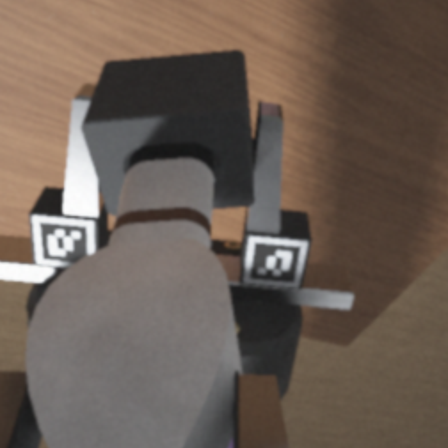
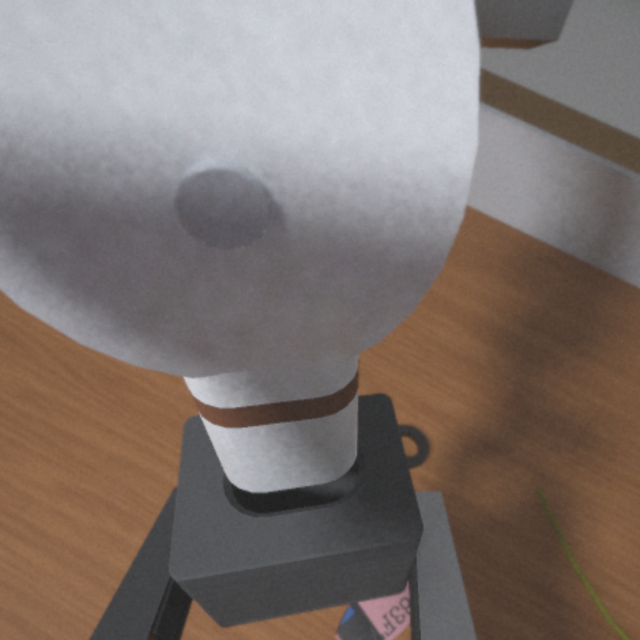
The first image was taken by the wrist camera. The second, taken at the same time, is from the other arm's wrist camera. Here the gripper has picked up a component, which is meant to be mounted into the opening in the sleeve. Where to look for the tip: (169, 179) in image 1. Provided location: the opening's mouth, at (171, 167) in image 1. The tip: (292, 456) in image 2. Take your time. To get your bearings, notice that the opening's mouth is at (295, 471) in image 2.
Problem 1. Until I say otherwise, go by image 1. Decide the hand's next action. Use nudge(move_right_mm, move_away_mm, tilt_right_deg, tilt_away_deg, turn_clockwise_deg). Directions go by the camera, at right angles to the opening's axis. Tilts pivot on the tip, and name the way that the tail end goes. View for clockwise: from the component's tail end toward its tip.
nudge(0.1, 0.1, 0, 0, 0)
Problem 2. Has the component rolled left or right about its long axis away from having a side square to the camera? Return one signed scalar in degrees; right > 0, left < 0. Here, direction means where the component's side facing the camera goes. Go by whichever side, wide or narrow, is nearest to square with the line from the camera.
-16
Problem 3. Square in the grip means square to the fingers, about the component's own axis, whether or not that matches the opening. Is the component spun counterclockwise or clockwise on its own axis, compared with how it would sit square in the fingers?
counterclockwise
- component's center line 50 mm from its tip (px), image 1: (139, 385)
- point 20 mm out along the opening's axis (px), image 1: (163, 230)
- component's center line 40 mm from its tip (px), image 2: (240, 187)
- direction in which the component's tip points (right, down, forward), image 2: [-0.05, 0.65, 0.75]
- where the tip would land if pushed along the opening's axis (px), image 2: (295, 470)
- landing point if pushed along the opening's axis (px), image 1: (171, 167)
